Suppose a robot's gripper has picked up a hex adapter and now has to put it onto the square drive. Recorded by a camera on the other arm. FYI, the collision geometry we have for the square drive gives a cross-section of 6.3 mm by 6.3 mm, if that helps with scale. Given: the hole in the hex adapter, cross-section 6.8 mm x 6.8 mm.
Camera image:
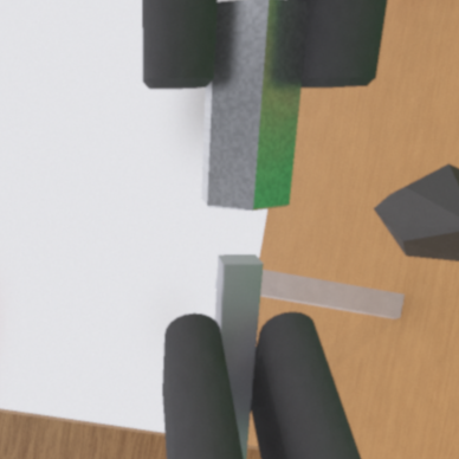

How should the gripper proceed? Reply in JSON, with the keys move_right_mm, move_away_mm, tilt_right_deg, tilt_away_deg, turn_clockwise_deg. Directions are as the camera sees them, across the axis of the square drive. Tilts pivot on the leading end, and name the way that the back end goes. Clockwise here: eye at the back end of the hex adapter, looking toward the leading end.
{"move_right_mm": 0.0, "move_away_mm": 0.0, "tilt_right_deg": 0, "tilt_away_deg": 0, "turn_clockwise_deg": 0}
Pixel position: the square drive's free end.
(240, 259)
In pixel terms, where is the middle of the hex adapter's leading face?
(243, 203)
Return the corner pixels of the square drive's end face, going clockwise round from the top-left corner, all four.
(217, 254), (255, 254), (263, 264), (223, 264)
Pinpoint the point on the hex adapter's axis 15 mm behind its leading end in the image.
(251, 95)
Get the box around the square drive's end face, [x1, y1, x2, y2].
[217, 254, 263, 264]
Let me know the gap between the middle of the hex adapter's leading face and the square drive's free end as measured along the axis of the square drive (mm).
8.8
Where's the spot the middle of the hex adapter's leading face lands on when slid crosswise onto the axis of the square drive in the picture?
(243, 203)
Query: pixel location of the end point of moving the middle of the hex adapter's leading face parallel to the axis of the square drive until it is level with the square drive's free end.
(240, 259)
